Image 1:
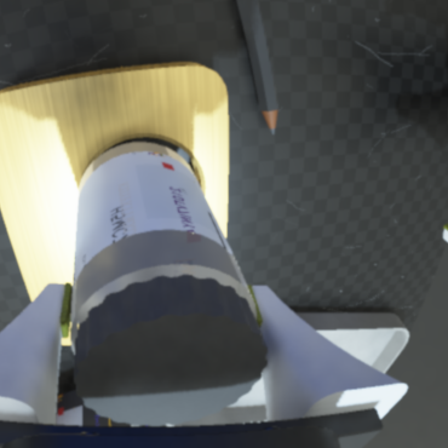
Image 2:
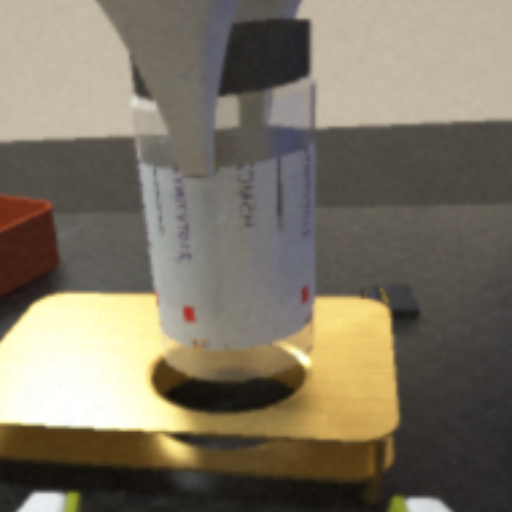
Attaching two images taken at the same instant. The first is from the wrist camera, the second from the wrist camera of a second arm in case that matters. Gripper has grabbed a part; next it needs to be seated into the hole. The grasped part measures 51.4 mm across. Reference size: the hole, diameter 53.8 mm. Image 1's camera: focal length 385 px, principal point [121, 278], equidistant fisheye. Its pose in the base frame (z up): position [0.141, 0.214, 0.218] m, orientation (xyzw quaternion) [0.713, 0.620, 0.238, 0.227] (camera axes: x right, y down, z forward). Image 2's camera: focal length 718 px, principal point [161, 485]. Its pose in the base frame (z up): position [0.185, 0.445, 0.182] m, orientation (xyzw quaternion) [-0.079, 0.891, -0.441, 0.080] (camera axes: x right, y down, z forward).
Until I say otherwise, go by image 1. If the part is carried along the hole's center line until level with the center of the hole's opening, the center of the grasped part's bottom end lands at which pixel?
[136, 189]

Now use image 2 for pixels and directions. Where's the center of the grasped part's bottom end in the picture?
[237, 348]

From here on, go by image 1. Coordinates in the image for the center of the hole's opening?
[143, 194]

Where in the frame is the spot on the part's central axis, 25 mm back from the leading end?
[144, 228]

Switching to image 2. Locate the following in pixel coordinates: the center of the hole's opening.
[227, 371]

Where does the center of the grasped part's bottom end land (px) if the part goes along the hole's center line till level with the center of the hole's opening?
[237, 367]

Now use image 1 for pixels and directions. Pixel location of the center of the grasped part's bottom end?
[138, 196]

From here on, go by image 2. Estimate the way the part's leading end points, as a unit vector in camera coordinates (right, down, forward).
[0.12, 0.80, 0.59]

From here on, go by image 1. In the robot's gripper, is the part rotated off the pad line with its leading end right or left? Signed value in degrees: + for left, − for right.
4

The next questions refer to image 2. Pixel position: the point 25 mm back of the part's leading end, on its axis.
[233, 277]

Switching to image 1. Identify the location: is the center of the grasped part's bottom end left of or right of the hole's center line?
Left

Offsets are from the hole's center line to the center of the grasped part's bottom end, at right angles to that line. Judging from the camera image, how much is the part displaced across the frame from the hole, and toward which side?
3 mm toward the left

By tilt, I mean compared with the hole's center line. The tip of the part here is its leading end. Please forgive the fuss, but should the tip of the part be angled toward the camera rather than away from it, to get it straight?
No

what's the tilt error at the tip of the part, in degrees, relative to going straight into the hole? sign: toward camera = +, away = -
+3°

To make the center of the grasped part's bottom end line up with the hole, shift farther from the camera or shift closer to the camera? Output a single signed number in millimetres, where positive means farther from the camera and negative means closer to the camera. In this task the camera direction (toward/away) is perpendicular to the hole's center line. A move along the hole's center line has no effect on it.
3

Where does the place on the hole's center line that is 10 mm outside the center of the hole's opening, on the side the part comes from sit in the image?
[146, 204]
